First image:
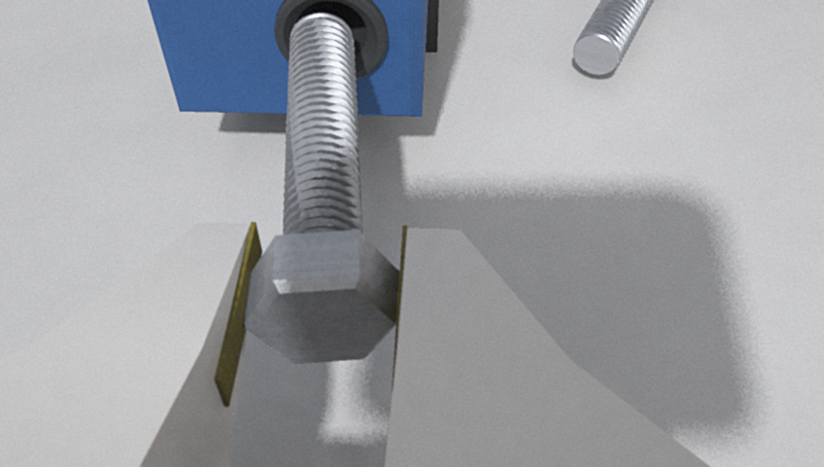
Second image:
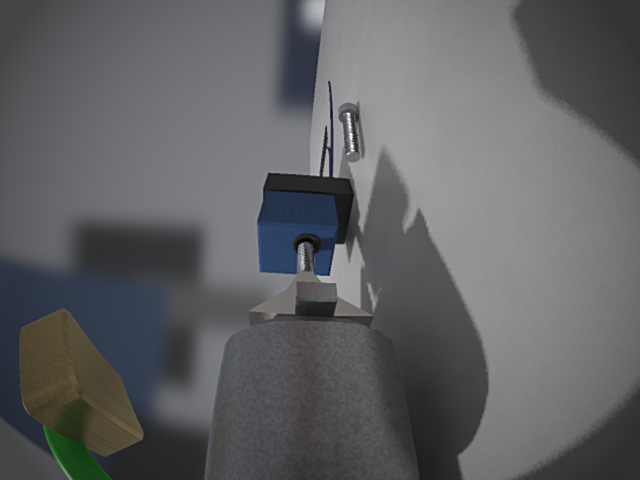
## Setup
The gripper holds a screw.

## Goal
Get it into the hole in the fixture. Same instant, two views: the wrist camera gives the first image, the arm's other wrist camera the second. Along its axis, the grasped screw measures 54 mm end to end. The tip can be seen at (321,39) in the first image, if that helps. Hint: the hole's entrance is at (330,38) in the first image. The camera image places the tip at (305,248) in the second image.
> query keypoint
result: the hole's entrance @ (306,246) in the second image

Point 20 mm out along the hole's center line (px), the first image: (314,123)
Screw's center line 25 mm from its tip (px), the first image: (322,148)
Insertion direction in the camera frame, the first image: [0.04, -0.75, 0.66]
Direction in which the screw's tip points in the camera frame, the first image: [-0.08, -0.75, 0.66]
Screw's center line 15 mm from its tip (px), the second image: (305,262)
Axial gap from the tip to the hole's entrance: 0.7 mm
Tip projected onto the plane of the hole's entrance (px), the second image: (305,247)
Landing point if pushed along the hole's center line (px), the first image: (322,36)

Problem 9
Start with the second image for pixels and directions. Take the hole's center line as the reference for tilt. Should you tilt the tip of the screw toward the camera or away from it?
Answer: toward

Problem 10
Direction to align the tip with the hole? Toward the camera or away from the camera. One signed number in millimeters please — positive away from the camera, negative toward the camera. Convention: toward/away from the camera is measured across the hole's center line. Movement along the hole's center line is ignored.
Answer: -1.2

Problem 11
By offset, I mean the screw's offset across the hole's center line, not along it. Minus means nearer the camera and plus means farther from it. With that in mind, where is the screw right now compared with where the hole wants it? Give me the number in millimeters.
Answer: +1.2 mm

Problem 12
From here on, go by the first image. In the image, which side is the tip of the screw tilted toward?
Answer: Left

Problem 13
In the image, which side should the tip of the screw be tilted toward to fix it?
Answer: Right
